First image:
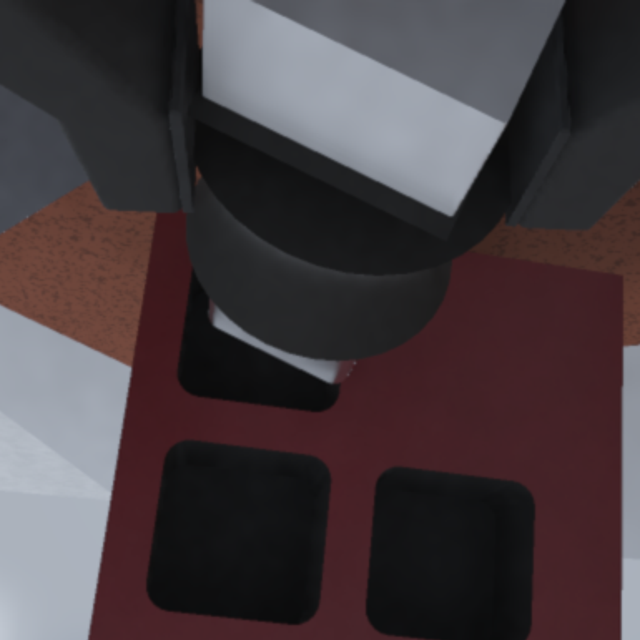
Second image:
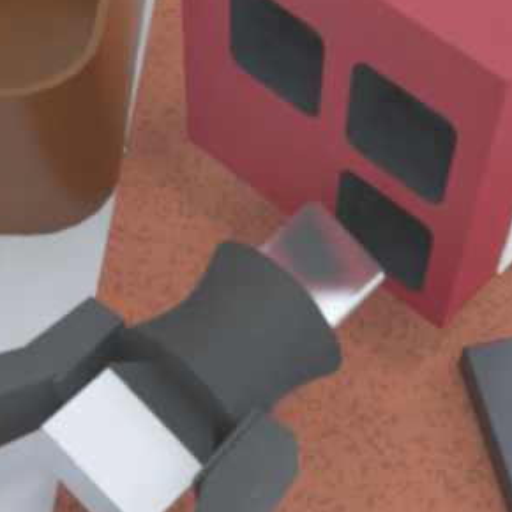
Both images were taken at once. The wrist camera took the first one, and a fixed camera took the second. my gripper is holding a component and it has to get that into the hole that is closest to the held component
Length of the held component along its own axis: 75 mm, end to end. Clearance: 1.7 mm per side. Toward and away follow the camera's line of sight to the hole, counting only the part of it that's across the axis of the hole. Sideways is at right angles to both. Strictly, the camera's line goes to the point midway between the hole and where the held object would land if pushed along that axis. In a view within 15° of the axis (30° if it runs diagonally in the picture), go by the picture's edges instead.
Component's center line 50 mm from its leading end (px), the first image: [356, 121]
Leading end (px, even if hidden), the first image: [304, 294]
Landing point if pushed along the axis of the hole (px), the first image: [296, 316]
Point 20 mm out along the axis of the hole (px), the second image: [323, 286]

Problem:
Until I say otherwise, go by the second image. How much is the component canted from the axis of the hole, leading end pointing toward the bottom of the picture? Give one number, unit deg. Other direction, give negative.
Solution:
-1
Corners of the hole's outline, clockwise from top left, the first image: [195, 242], [351, 265], [337, 415], [173, 393]

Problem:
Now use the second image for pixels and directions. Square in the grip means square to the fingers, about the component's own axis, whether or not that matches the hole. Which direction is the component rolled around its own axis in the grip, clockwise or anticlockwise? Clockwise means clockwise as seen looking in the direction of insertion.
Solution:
Clockwise
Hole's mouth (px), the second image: [381, 232]
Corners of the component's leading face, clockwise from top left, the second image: [315, 198], [387, 272], [353, 304], [286, 235]

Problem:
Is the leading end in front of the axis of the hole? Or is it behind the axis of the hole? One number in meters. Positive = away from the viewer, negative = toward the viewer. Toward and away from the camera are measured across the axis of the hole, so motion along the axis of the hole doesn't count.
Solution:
0.004

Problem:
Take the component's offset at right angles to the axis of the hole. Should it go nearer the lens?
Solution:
Yes
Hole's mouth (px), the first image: [265, 327]
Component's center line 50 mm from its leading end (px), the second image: [177, 401]
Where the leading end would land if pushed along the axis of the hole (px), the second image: [363, 227]
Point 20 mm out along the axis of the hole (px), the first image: [277, 281]

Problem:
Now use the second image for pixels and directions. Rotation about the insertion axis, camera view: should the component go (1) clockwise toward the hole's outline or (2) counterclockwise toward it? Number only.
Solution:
2

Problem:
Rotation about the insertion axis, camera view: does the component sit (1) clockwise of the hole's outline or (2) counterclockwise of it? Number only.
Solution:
1

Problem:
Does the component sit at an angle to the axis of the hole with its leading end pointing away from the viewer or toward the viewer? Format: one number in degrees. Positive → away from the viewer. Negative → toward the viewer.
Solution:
0

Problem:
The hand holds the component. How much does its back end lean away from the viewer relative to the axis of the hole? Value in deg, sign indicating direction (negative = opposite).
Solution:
0
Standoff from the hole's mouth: 0.010 m
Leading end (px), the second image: [335, 253]

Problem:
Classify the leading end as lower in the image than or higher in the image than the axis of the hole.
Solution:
Higher

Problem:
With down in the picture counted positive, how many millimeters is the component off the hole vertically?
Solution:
-4 mm

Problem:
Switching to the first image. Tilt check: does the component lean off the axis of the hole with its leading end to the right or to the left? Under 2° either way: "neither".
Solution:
neither

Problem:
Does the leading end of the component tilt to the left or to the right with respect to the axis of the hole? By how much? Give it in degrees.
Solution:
Right, 1°
